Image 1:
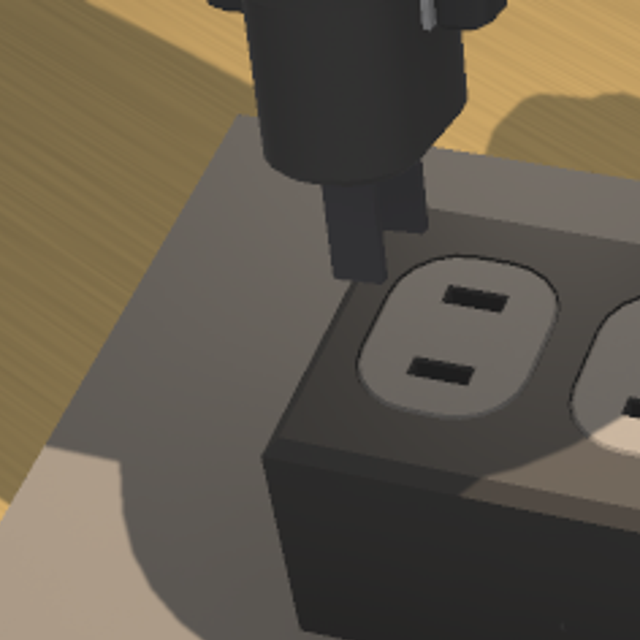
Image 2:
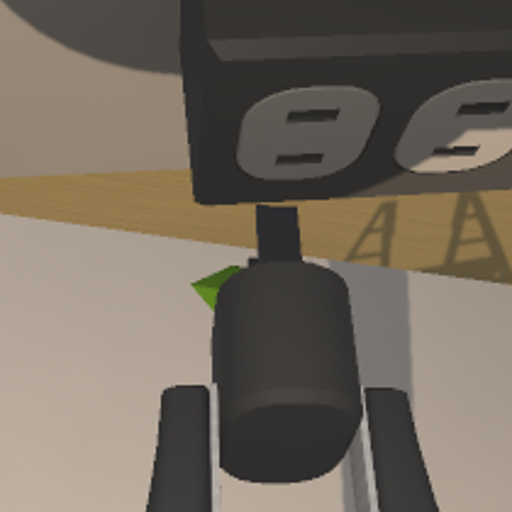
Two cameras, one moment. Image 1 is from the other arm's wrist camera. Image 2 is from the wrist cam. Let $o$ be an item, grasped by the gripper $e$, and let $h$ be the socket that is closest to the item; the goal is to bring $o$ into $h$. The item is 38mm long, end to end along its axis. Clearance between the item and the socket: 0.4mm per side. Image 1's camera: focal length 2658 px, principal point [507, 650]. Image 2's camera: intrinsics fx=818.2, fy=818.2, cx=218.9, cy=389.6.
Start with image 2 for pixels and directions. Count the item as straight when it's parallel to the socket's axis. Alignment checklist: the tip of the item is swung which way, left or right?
right

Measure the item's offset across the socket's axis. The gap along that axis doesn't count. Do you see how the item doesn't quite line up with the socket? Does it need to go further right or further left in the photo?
It needs to go further right.

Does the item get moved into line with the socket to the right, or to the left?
right

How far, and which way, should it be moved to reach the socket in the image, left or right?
7 mm right

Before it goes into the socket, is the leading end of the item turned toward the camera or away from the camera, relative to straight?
away

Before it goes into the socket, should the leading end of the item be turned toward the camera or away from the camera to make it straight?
toward

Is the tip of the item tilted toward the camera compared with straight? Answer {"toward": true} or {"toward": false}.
{"toward": false}

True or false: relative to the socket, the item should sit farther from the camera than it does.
False

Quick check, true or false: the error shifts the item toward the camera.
False

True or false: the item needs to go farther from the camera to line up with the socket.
False
